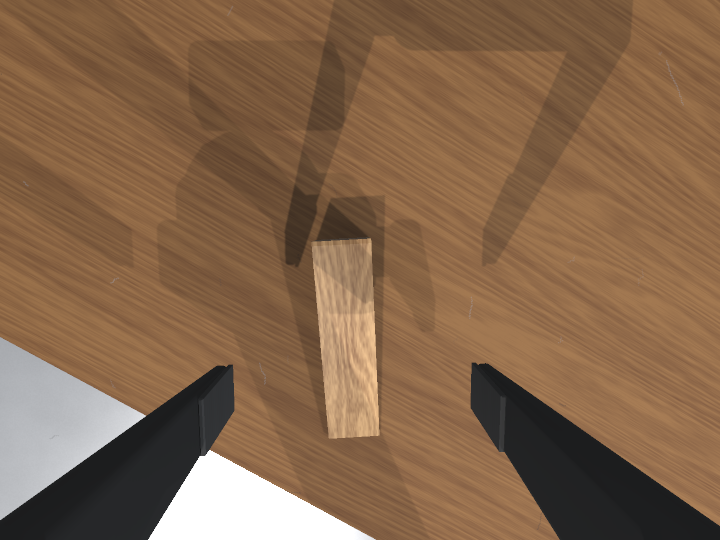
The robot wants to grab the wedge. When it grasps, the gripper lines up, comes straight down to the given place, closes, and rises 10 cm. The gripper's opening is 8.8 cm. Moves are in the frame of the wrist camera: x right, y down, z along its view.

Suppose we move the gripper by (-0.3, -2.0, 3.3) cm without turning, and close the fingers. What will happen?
The fingers miss it, and close on air.
